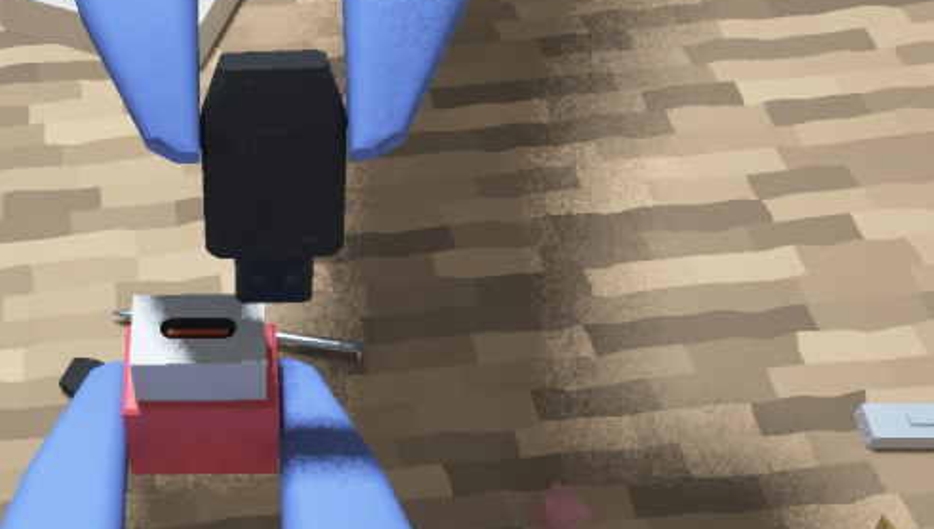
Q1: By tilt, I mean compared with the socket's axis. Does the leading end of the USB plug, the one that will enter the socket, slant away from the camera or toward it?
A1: toward
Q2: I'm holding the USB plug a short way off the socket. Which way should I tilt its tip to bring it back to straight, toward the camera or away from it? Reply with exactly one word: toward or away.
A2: away
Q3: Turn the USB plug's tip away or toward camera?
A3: away
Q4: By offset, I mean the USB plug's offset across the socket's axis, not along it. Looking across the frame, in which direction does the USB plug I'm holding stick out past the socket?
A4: To the right.
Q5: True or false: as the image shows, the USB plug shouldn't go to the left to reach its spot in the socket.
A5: False
